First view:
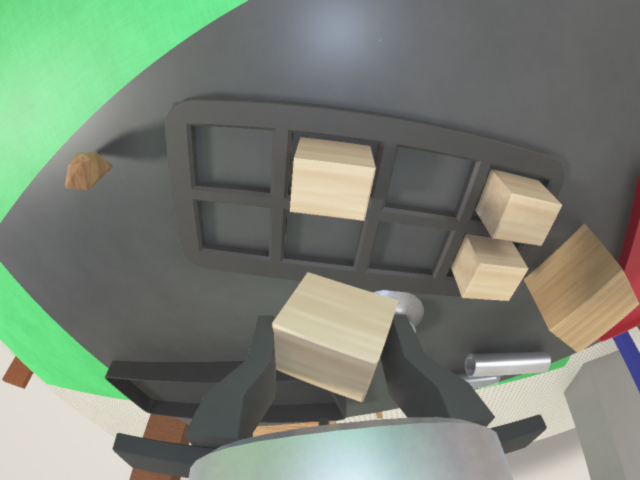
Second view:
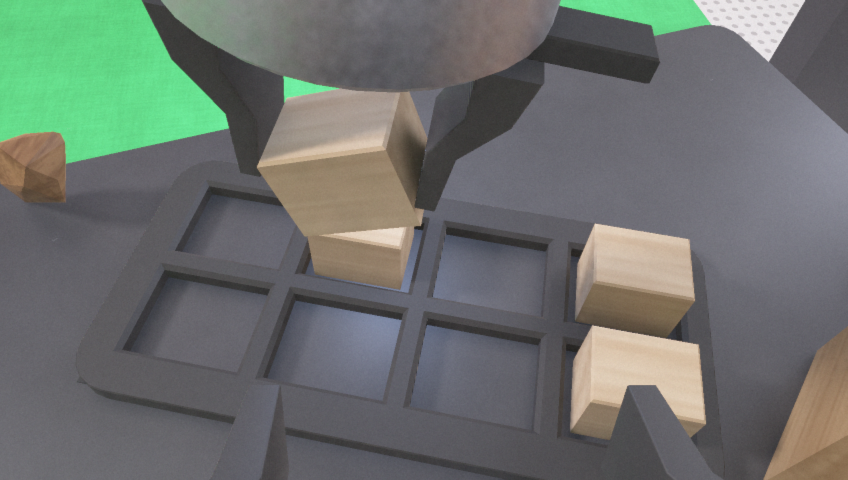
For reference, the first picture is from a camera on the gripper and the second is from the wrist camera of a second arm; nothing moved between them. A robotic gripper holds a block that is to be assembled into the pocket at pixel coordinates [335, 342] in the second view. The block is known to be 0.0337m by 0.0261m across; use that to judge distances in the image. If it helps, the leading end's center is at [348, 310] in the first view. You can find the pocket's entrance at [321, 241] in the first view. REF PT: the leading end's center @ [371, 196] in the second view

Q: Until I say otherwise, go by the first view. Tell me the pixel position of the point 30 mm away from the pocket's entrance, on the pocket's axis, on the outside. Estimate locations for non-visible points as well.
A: [319, 279]

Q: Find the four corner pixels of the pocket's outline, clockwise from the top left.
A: [286, 211], [364, 221], [353, 268], [283, 260]

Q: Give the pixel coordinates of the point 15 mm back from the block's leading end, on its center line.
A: [334, 338]

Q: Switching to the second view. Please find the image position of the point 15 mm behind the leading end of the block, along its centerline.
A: [350, 158]

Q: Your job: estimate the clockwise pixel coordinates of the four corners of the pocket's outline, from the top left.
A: [293, 291], [403, 311], [382, 398], [261, 375]

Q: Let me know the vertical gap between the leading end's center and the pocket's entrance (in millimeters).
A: 61.7 mm

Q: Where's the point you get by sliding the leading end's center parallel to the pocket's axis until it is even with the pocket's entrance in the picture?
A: [376, 308]

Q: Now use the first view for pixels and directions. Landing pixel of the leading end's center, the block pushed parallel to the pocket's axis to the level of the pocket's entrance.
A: [346, 219]

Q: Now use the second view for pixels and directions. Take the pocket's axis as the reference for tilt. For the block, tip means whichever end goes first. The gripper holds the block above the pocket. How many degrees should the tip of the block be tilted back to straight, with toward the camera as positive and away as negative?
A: -7°

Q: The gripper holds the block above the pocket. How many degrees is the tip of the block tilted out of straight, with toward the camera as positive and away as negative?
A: +7°

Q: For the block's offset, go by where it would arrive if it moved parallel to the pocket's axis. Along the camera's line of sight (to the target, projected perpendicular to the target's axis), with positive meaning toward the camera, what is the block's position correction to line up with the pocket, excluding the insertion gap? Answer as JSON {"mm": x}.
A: {"mm": 11.4}

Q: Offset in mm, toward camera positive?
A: -11.4 mm

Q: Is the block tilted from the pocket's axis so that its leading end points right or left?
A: Right

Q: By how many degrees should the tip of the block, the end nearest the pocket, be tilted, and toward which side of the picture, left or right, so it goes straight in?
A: 18° to the left

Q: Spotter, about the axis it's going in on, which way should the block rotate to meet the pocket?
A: Clockwise

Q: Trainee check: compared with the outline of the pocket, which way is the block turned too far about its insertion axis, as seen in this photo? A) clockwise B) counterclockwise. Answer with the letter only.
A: B

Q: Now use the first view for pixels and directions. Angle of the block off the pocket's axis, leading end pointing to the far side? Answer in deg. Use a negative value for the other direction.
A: 3

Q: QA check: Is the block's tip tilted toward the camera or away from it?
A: The tip is tilted 3° away from the camera.

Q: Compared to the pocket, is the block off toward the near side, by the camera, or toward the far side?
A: Toward the near side, 14.8 mm.

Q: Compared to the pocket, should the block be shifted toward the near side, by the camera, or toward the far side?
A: Toward the far side, 14.8 mm.
